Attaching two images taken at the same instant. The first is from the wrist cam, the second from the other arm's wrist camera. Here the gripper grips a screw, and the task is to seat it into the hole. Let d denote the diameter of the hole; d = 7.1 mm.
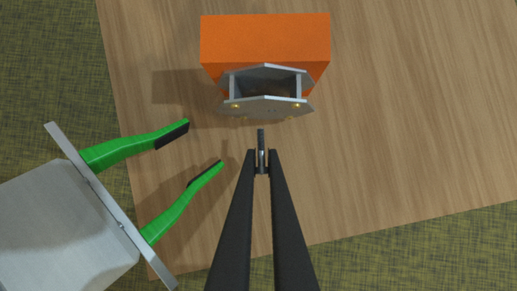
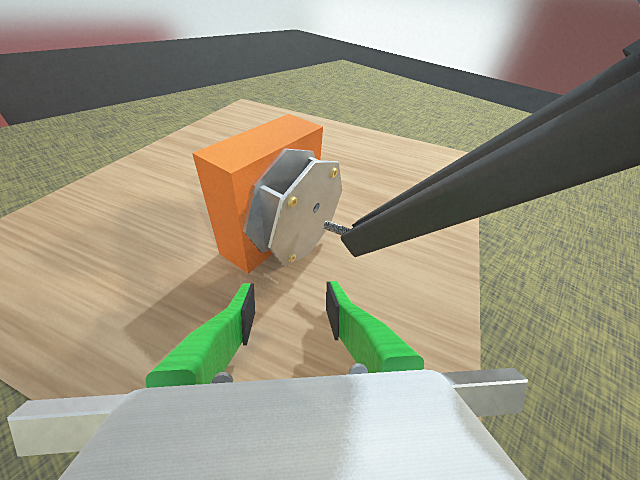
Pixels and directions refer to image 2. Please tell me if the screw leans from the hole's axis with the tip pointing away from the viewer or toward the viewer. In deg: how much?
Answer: 3.1 deg away

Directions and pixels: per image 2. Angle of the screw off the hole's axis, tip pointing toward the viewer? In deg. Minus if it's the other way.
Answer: -3.1

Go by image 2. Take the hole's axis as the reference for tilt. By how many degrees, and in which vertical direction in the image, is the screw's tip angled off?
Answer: 6.0° down

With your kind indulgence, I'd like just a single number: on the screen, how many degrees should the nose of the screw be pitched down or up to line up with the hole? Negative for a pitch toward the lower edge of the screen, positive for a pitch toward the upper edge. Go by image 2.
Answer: +6.0°

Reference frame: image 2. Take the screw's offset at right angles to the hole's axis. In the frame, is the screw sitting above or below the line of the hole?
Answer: Below

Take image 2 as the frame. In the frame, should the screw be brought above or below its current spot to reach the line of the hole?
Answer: Above

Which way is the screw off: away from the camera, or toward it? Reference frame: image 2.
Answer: toward
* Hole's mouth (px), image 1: [272, 110]
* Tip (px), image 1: [260, 128]
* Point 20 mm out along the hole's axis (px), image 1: [272, 136]
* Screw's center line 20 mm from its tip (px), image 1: [261, 154]
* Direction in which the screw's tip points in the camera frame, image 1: [-0.03, -0.99, 0.17]
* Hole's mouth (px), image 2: [316, 207]
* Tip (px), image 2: [325, 224]
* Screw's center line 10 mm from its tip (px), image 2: [339, 229]
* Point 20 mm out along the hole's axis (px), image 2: [342, 220]
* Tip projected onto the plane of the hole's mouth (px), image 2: [308, 215]
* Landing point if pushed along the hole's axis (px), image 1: [260, 110]

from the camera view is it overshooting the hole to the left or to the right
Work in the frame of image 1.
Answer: to the left
